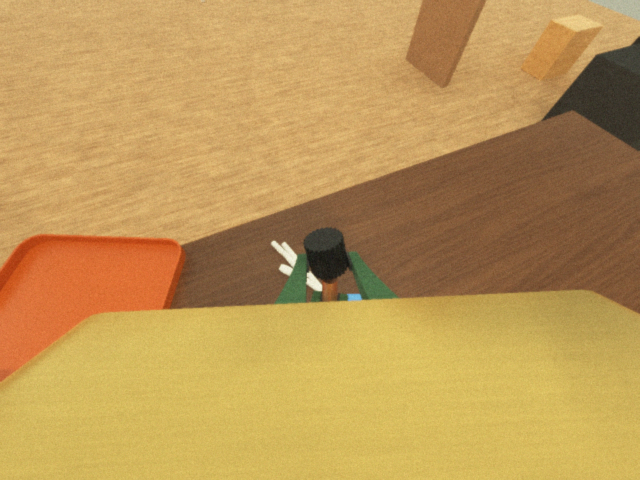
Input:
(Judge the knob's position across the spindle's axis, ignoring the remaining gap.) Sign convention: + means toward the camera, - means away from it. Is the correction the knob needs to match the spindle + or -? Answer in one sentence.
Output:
The correction is +.
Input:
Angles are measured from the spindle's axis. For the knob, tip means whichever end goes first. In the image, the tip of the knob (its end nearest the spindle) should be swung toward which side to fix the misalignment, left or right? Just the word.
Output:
left
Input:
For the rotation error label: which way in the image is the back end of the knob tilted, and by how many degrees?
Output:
Left, 10°
